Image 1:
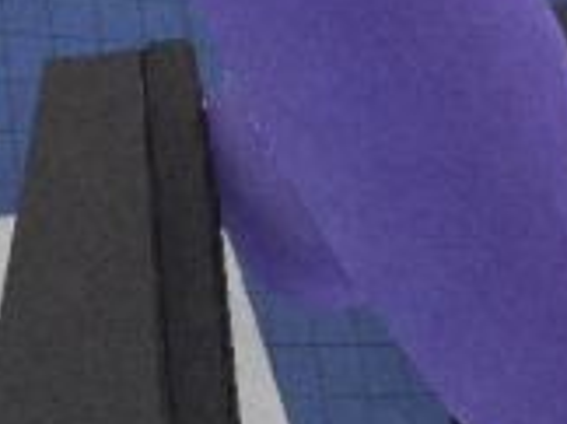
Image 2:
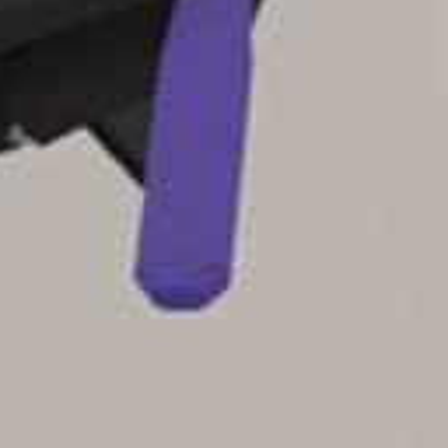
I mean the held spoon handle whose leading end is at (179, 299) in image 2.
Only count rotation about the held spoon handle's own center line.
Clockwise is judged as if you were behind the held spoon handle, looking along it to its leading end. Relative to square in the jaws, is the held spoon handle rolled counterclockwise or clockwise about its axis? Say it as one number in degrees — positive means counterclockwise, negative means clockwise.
22.2
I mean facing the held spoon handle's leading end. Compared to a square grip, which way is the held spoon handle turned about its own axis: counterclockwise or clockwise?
Clockwise
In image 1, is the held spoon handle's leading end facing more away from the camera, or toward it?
Away
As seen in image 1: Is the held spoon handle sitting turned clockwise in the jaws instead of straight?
No
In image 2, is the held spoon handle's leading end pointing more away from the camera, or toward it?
Toward
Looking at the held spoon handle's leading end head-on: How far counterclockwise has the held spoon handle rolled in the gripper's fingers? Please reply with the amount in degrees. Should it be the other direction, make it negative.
-22.2
